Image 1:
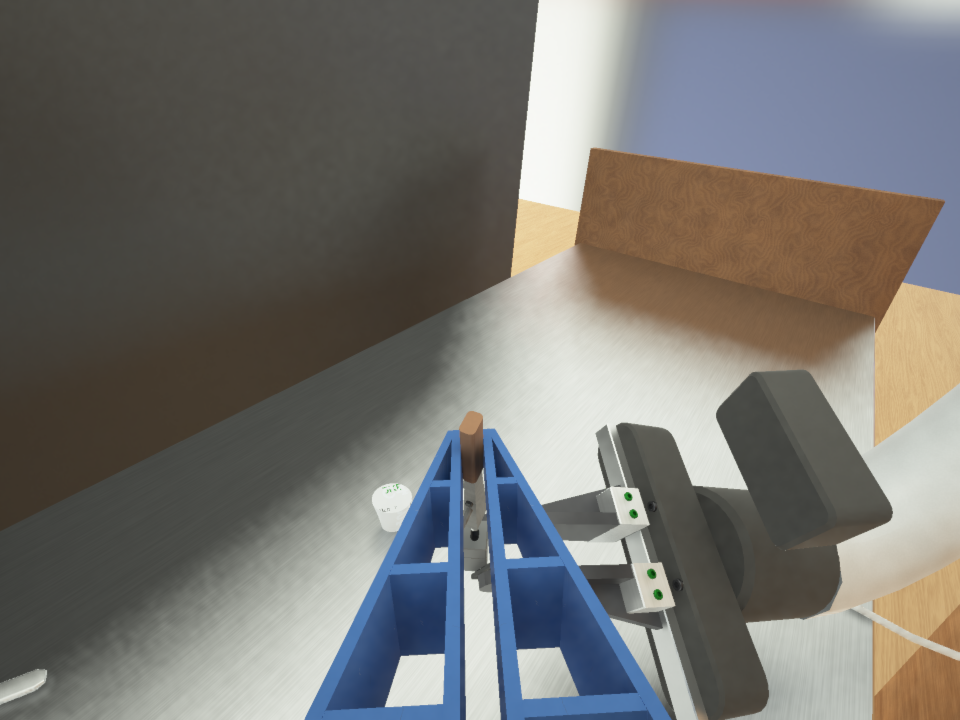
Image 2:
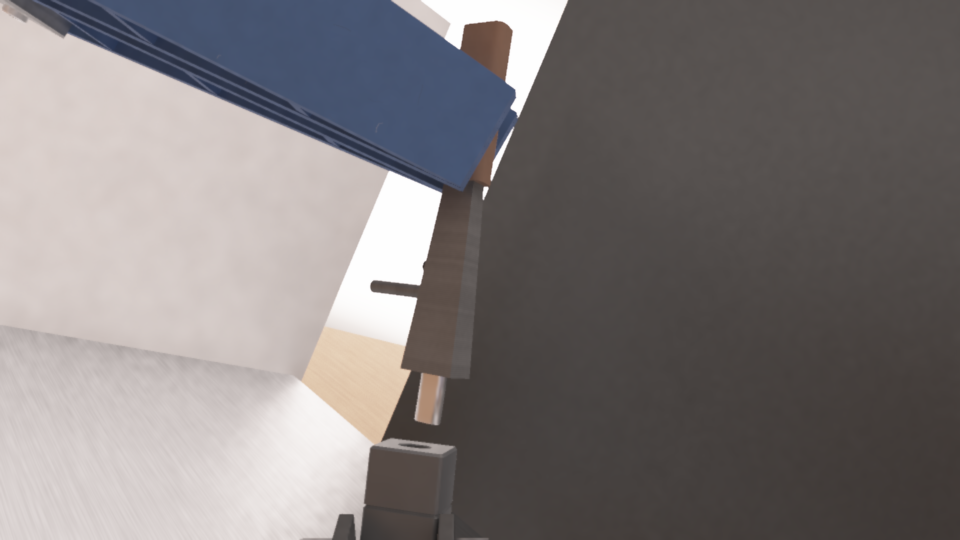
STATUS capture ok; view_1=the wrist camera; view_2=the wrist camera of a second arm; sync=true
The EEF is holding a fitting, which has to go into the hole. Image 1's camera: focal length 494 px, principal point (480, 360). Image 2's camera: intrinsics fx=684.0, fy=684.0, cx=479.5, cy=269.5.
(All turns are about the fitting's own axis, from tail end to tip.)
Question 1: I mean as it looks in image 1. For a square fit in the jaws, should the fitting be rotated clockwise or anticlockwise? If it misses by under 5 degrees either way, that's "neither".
Anticlockwise
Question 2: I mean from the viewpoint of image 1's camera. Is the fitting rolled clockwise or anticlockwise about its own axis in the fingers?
Clockwise
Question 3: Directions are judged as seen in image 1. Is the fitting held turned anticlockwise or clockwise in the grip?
Clockwise
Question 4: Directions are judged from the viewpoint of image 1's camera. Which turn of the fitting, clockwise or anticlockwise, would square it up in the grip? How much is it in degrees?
Anticlockwise, 26 degrees
